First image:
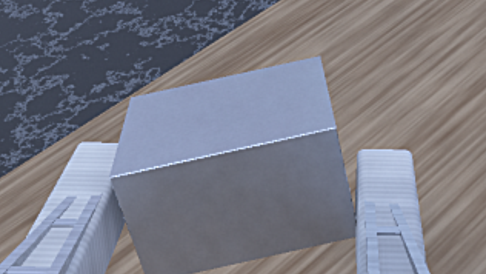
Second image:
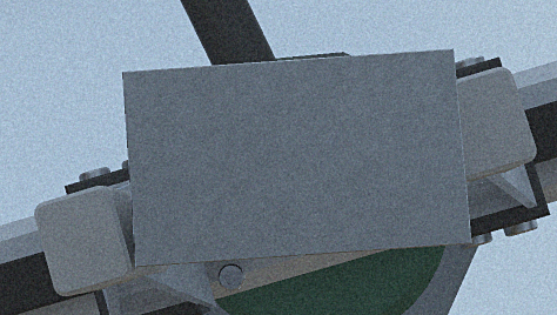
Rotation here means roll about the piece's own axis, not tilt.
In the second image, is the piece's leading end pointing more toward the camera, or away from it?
Toward

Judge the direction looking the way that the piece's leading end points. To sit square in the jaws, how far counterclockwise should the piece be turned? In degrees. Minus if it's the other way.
-12

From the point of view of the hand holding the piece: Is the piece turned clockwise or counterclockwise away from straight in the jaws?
Counterclockwise

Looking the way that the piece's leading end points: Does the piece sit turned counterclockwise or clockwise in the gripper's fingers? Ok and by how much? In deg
12 degrees counterclockwise
